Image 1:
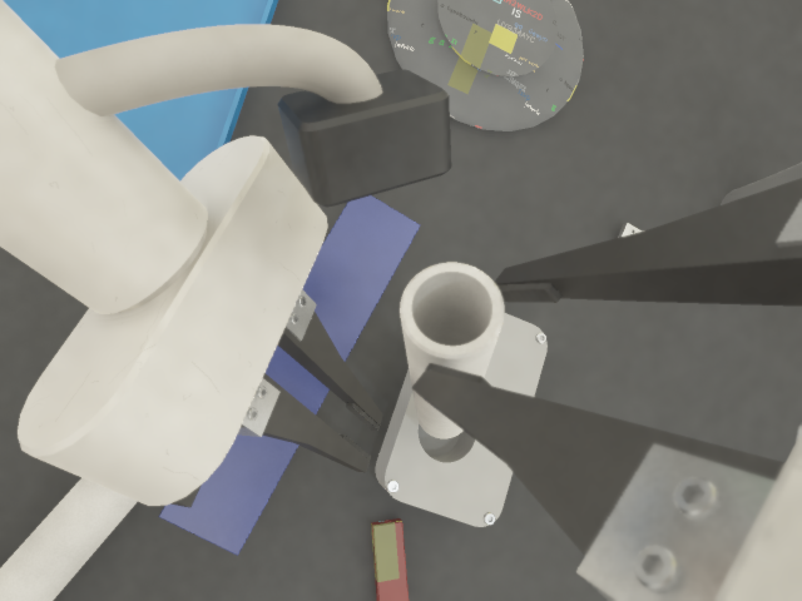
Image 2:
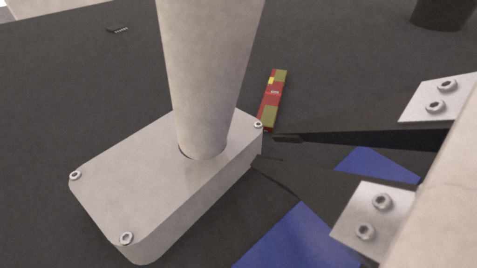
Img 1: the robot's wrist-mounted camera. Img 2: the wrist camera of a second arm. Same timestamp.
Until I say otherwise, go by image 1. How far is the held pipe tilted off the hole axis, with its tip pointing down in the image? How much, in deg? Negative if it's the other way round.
9.9

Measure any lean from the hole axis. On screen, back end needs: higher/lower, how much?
Lower, 9.9°

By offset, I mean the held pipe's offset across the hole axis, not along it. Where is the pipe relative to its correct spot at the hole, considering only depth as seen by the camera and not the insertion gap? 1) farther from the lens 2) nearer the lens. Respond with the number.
2

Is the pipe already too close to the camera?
Yes

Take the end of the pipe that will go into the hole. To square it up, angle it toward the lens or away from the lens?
Toward the lens

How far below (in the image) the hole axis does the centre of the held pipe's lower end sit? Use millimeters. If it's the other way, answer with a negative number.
-8
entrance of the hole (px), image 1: (447, 431)
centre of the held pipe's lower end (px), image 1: (443, 411)
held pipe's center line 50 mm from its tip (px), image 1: (445, 385)
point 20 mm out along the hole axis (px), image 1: (461, 434)
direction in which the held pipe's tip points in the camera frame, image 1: [0.06, 0.39, 0.92]
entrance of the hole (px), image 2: (203, 141)
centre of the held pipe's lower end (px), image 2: (202, 138)
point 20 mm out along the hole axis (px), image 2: (198, 115)
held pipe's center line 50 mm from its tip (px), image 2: (206, 75)
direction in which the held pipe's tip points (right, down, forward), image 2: [-0.16, 0.44, 0.88]
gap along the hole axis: 14 mm
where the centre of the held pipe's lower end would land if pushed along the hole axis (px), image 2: (205, 156)
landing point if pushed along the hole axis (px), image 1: (434, 409)

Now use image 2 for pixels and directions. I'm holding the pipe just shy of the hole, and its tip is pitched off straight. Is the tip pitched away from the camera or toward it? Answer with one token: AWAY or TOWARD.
AWAY

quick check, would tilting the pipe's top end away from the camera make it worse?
no
